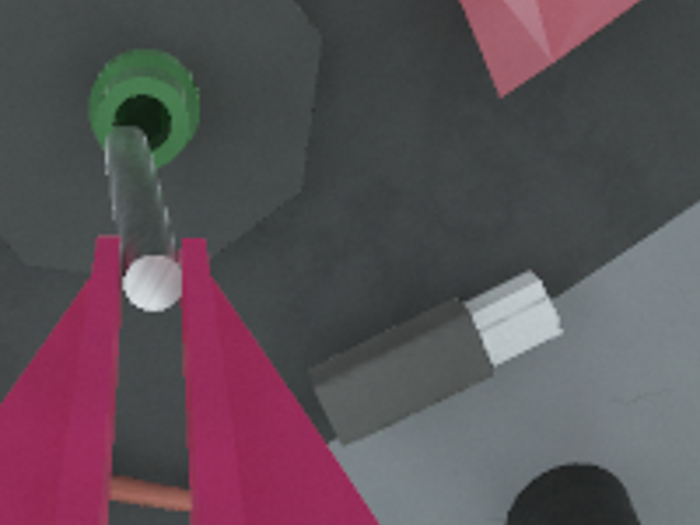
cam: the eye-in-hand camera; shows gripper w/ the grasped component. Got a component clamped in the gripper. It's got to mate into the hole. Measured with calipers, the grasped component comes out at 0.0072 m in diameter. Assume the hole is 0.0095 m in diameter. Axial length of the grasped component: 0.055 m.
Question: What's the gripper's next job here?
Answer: Swing the component's rear end 6 degrees left and 6 degrees up in the image, pivoting on its tip. Move the component 0.25 cm right and 0.37 cm up in the image. Then push it straight in.
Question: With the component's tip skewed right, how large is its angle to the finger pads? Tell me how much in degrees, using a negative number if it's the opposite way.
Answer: -5
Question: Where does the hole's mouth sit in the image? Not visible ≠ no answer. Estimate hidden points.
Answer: (142, 123)
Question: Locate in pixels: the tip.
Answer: (126, 146)
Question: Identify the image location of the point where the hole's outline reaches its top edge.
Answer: (142, 94)
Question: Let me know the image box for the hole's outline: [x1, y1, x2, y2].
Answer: [112, 94, 171, 152]
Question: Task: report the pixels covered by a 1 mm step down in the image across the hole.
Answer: 6.1
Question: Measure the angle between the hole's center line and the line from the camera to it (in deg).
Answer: 10 degrees
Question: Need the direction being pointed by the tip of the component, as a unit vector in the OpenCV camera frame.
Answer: [-0.02, -0.44, 0.90]
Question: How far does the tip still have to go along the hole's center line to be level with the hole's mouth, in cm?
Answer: Can't tell exactly when looking along the axis: probably 0.00 to 0.30 cm. A side view would help.
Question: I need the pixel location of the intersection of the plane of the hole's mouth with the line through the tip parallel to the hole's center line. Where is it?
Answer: (126, 146)
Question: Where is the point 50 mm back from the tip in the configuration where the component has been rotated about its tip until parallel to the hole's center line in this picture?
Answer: (111, 226)
